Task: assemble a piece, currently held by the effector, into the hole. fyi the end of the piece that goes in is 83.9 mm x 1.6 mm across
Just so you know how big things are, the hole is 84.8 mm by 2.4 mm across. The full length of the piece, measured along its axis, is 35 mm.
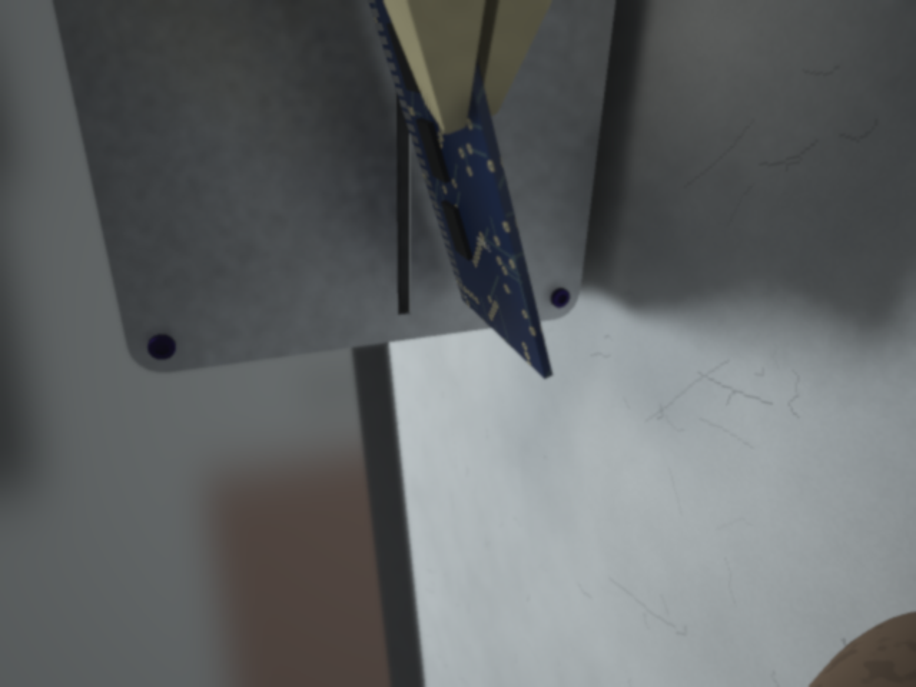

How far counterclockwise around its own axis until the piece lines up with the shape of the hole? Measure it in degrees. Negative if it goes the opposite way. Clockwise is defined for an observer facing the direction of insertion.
-19
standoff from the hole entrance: 4.4 mm
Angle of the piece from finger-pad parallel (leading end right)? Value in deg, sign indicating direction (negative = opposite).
1
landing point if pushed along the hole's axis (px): (392, 87)
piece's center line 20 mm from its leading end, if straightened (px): (443, 97)
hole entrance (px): (403, 90)
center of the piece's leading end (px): (400, 88)
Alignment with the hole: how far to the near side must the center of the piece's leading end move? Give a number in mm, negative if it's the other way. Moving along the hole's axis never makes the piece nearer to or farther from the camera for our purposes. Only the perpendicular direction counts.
-2.0
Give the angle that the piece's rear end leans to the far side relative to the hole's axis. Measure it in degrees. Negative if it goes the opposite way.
0
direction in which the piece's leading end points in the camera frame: [-0.38, -0.43, 0.82]
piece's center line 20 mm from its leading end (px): (441, 100)
